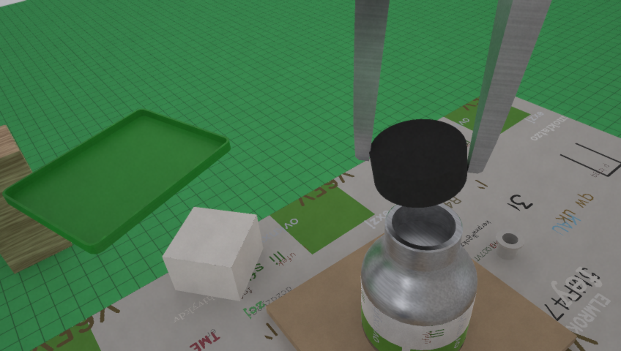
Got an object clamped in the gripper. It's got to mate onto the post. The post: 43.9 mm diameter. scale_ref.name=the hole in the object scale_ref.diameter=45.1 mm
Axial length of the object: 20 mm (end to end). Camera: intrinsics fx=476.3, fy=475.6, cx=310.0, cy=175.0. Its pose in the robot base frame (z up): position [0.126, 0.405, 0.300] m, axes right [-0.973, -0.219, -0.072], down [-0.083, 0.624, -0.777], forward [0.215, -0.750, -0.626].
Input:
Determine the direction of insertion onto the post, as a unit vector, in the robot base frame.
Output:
[0.00, 0.00, -1.00]
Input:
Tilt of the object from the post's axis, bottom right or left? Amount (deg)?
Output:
right, 7 degrees
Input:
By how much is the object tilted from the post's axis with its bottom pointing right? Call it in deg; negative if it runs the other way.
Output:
7
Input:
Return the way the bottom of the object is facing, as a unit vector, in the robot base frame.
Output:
[-0.13, -0.07, -0.99]
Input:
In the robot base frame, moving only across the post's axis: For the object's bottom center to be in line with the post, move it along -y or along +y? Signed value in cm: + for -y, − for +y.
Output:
-0.47
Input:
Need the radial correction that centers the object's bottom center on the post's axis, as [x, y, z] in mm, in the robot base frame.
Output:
[-4.7, 4.7, 0.0]
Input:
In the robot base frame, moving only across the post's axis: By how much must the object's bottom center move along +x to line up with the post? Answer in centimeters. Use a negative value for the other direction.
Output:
-0.47
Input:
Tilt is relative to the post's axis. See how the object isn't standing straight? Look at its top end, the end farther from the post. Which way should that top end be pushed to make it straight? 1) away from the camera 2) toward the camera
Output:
1
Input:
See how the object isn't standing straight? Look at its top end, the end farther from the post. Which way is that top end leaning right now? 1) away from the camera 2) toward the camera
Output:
2
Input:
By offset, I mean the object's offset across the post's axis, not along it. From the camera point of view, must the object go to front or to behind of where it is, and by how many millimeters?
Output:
To front, 4.6 mm
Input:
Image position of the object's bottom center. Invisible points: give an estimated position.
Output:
[419, 175]
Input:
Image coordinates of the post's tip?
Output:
[423, 222]
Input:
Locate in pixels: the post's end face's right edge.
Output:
[461, 227]
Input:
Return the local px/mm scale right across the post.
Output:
1.8
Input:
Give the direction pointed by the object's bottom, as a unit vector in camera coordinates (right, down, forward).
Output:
[0.22, 0.73, 0.65]
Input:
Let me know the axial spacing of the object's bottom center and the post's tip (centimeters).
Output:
3.10 cm
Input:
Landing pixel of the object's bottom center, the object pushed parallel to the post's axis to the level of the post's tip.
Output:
[415, 216]
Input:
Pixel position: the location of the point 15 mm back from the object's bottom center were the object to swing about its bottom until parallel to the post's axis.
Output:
[421, 152]
